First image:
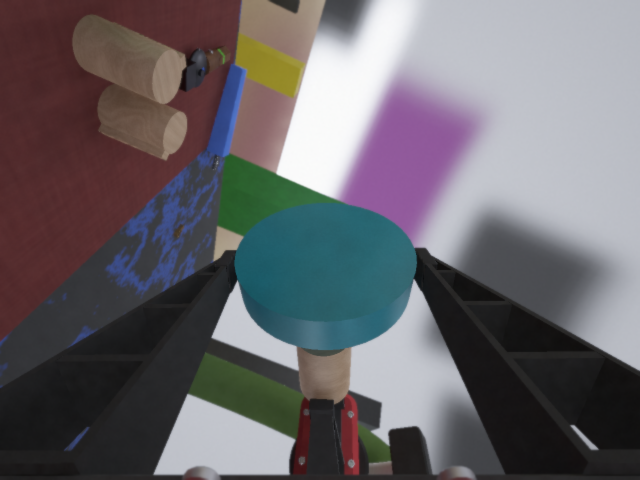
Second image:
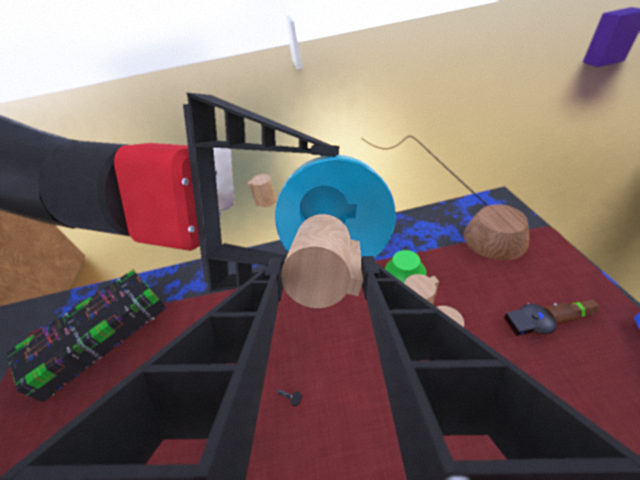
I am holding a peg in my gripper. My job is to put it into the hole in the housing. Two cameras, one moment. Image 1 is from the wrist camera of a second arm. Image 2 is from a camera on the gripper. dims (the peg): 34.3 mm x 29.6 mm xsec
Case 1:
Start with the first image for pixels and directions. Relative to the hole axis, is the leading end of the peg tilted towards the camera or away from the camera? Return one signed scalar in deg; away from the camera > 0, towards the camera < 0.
5
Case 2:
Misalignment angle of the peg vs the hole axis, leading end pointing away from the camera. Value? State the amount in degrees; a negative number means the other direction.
5
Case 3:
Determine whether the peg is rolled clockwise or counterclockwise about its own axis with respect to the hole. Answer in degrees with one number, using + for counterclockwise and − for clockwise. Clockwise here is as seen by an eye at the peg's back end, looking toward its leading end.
-9
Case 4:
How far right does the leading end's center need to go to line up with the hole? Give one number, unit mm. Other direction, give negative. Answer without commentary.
8
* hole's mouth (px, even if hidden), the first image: [339, 289]
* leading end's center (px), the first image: [323, 331]
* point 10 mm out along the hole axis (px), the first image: [339, 304]
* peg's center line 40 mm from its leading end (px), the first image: [324, 377]
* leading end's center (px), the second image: [323, 240]
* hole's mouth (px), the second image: [324, 210]
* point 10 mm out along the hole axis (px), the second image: [324, 215]
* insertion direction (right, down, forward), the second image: [0.00, -0.38, 0.92]
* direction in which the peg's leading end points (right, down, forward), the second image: [0.08, -0.38, 0.92]
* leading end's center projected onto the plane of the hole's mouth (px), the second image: [322, 221]
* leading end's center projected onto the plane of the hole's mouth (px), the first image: [322, 290]
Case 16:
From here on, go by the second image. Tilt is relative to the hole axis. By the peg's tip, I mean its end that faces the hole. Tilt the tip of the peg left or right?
Left
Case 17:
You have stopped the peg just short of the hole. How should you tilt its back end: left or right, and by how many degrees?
Right, 5°
